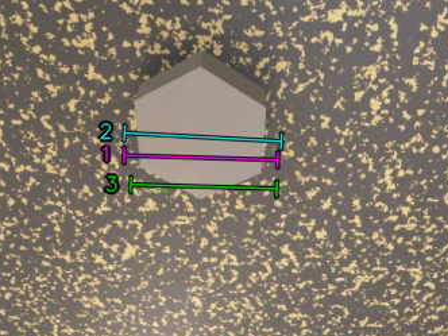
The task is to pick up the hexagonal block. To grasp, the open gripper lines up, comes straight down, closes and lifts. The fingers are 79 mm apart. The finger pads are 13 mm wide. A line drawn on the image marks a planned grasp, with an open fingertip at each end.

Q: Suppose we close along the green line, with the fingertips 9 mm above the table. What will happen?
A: A finger catches its edge, and pushes it aside.
